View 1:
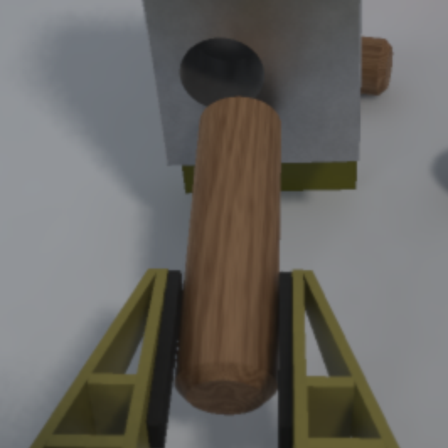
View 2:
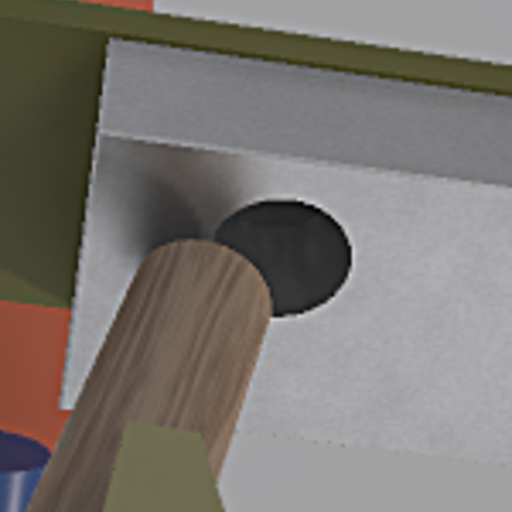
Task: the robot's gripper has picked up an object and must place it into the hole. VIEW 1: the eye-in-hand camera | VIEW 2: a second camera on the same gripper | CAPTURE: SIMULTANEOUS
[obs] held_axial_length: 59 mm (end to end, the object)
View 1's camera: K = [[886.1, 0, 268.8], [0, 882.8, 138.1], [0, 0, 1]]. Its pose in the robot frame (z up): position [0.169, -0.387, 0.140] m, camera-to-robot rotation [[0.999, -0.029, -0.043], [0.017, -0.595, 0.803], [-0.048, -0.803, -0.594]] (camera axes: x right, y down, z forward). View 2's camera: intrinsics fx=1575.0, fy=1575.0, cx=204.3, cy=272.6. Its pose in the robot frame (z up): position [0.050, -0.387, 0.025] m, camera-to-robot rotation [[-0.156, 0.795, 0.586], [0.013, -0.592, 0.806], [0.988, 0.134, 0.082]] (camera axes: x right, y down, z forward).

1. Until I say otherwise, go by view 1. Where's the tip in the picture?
(240, 117)
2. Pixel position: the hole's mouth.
(222, 74)
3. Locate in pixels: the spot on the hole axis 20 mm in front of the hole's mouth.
(214, 135)
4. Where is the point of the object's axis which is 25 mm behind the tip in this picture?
(235, 220)
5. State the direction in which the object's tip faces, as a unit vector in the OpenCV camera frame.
[0.02, -0.75, 0.66]
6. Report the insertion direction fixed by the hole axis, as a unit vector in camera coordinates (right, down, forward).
[0.02, -0.60, 0.80]
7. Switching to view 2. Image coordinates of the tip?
(205, 290)
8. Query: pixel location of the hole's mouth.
(279, 259)
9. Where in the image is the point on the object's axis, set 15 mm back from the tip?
(174, 368)
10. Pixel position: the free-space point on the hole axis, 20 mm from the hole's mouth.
(284, 370)
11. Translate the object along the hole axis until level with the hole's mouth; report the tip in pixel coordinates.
(205, 272)
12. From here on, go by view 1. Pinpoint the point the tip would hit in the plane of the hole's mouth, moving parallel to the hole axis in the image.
(241, 108)
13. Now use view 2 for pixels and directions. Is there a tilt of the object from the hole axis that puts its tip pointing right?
Yes
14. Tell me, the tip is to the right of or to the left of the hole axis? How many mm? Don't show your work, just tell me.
Left, 8.5 mm
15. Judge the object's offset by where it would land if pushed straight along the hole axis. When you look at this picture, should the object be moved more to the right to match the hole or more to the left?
right
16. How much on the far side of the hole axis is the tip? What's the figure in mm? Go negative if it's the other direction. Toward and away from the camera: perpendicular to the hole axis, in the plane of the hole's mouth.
1.8
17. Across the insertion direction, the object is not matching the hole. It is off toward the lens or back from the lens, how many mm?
Back from the lens, 1.8 mm.
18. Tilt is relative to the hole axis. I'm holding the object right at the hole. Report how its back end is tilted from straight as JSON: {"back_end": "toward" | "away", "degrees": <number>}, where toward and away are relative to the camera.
{"back_end": "toward", "degrees": 3}
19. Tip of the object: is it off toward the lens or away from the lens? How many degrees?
Away from the lens, 3°
